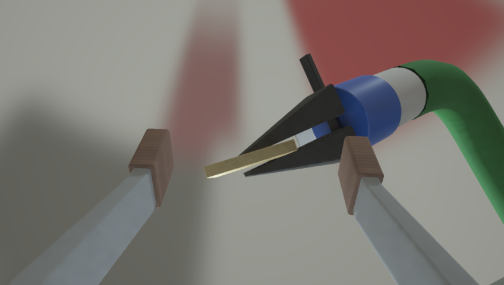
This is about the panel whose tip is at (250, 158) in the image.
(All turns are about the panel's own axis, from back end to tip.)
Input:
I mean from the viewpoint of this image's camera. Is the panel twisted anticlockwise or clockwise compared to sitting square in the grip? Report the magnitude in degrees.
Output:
Clockwise, 7°

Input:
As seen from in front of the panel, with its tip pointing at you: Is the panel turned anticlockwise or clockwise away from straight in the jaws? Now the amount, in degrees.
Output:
Clockwise, 7°

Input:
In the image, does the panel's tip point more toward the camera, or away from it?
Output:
Toward

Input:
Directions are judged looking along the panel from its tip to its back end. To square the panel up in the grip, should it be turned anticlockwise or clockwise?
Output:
Anticlockwise

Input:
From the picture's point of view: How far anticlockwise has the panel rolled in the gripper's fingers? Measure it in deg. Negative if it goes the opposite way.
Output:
-7
